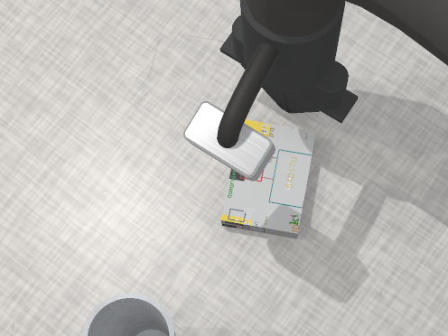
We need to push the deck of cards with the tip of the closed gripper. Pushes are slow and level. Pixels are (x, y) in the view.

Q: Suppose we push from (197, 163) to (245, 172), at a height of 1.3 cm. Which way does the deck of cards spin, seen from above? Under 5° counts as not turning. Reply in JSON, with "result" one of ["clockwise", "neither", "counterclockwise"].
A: {"result": "neither"}
